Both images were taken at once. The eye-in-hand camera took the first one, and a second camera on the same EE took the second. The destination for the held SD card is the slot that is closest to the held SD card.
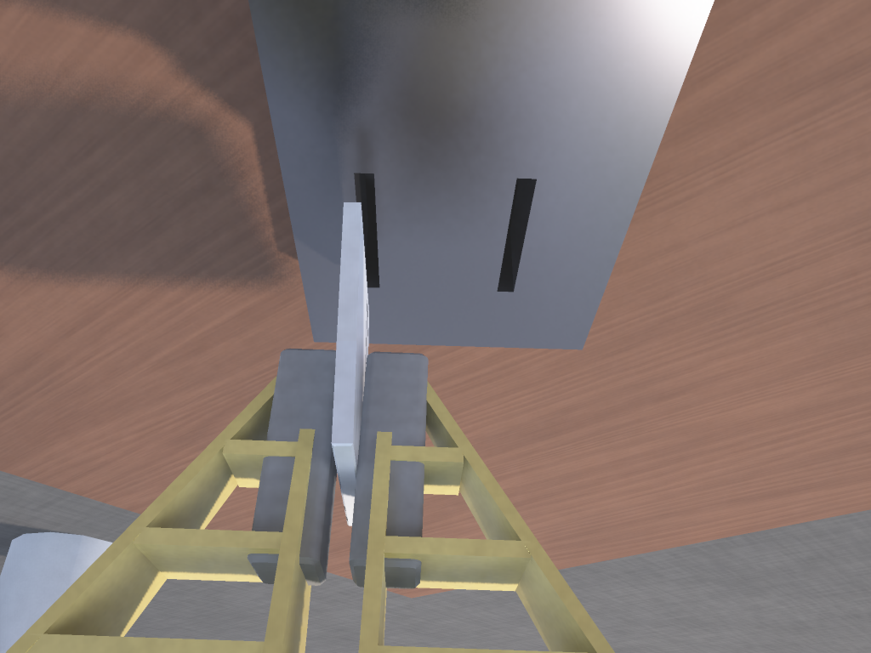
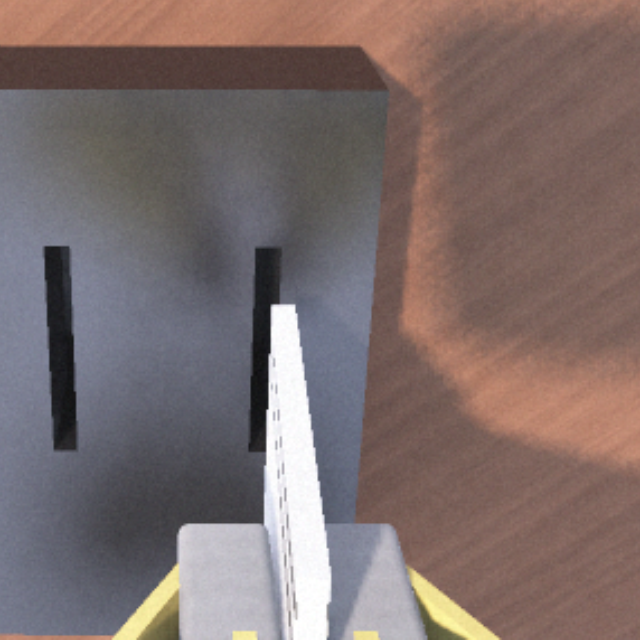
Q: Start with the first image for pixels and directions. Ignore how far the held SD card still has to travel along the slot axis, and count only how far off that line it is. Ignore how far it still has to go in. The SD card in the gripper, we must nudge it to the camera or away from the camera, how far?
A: Away from the camera, 2.1 mm.
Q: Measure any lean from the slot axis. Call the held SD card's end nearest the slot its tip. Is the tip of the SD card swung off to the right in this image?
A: No.
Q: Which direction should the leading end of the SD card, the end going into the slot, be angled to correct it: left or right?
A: right
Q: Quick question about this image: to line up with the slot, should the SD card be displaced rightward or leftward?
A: It should be displaced rightward.
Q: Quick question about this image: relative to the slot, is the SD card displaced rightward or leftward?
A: It's displaced leftward.
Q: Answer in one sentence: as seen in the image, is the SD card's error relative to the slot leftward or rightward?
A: Its error is leftward.
